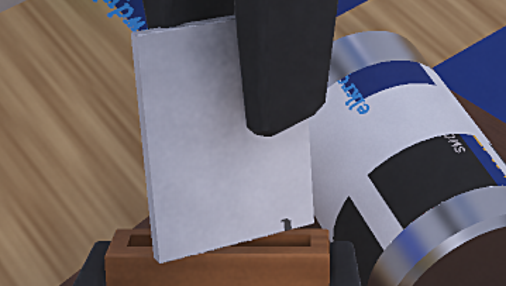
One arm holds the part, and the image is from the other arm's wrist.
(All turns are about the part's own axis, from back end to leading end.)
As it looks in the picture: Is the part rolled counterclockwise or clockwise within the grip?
Clockwise
